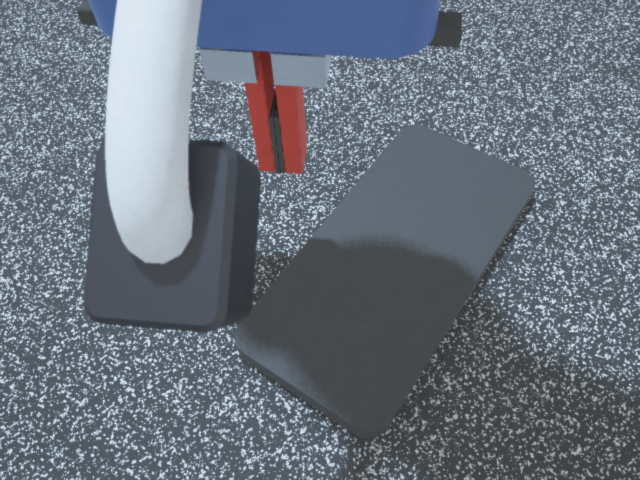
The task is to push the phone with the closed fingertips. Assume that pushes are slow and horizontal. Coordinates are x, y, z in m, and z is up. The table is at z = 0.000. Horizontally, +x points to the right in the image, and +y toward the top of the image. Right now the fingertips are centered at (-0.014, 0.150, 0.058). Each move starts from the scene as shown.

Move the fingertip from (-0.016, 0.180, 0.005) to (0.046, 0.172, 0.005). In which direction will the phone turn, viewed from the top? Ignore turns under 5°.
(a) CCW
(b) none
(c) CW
c

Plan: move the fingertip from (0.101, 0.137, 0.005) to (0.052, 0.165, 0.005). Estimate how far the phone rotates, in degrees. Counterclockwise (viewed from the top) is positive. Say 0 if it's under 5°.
26

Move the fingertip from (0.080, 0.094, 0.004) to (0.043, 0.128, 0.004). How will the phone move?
It slides along with almost no turn.

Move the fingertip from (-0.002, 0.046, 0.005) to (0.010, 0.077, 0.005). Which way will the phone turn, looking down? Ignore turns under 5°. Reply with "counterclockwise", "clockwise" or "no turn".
no turn
